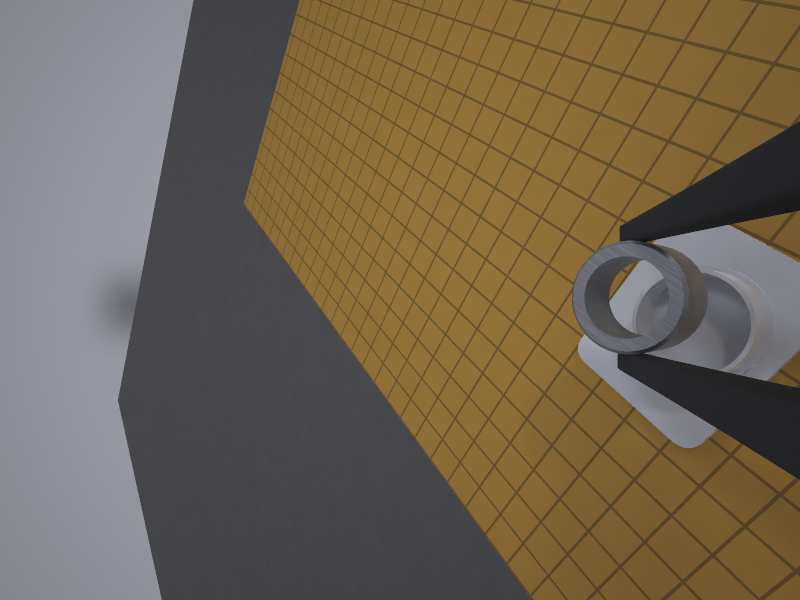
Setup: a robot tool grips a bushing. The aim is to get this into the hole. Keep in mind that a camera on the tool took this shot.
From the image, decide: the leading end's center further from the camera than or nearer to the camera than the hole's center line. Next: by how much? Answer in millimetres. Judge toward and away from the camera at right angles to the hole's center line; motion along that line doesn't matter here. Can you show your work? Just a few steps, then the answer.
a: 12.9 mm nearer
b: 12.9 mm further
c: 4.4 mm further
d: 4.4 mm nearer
Leading end at (647, 297), hole at (688, 322)
Gap along the axis ≈ 29.7 mm
Pushed straight in, it lands at (676, 299)
Its miss has a component of 12.1 px further from the camera
Scale that way ≈ 2.73 px/mm
Offset = 12.1 / 2.73 = 4.4 mm
Final answer: c
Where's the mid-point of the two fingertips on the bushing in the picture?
(627, 297)
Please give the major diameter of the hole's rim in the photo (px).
115 px
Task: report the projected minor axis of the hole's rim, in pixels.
102 px
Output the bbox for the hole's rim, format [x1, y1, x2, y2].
[635, 271, 750, 374]
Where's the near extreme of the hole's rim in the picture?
(750, 325)
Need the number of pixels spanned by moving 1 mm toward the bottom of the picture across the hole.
2.5
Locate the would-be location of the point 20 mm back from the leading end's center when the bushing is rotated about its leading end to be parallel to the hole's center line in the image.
(622, 296)
